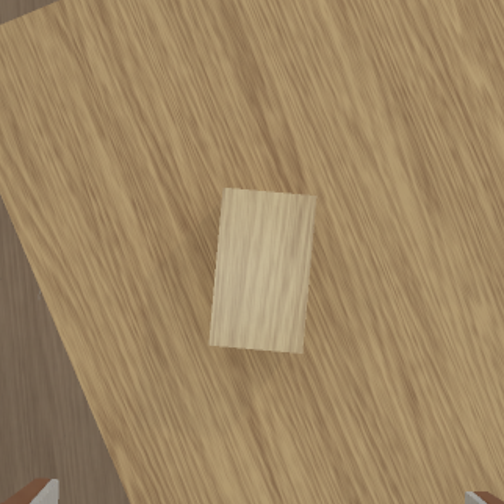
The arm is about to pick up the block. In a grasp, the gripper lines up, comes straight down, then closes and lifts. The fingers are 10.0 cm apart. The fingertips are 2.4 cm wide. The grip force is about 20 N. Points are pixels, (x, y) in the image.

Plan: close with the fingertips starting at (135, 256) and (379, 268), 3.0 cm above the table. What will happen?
It's held firmly, and lifts cleanly.
